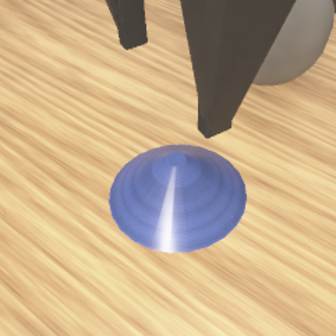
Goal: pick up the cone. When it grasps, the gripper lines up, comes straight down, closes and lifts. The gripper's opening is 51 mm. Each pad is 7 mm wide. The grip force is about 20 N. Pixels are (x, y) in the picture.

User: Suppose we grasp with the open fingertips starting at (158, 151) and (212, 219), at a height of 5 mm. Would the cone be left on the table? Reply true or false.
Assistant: true
